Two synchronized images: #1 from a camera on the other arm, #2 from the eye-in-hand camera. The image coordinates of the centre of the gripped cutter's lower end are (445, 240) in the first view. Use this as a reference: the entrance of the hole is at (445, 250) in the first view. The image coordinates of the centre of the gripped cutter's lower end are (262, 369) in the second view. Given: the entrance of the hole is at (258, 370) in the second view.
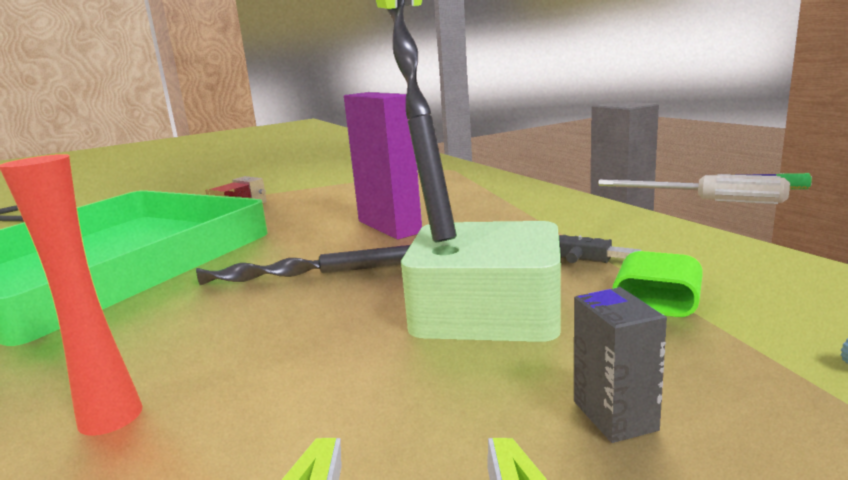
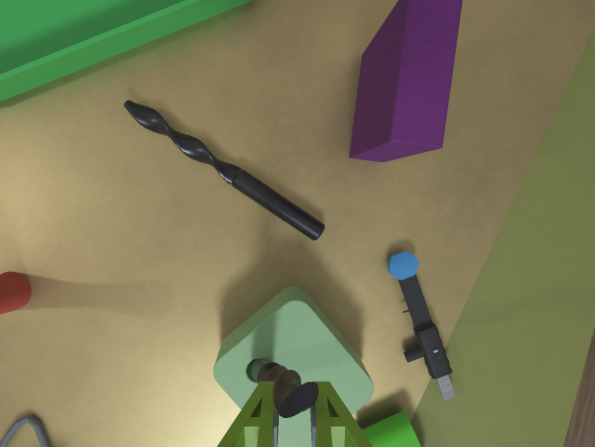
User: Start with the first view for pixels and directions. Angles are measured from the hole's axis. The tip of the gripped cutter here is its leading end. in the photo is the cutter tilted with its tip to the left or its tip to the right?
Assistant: right
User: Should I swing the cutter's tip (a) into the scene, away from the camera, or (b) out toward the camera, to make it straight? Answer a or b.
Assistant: a
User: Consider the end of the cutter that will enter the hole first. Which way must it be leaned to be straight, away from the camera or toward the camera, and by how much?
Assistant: Away from the camera, 18°
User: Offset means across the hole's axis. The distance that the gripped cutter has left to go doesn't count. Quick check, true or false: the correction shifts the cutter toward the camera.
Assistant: True
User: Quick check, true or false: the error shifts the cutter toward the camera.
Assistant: False
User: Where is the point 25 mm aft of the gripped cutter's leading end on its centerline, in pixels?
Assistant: (432, 181)
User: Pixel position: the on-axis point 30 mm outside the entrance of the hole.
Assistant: (440, 178)
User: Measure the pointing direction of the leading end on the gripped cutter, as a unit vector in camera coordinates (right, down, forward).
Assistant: [0.21, 0.98, 0.00]
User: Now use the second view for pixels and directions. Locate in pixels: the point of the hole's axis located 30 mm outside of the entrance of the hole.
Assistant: (256, 400)
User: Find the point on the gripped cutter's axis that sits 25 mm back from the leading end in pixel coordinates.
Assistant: (266, 373)
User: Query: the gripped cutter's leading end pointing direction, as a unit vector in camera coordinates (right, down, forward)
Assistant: [-0.14, 0.26, 0.96]
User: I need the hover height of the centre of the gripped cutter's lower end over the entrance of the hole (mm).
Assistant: 3.2
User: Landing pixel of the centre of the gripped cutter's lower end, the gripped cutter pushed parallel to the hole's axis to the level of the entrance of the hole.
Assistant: (262, 367)
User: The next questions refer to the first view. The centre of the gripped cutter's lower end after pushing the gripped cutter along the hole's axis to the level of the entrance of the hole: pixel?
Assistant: (445, 248)
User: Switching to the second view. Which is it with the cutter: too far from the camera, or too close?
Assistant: Too close to the camera, 1.9 mm.
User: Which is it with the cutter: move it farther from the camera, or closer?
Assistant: Move it farther from the camera, 1.9 mm.
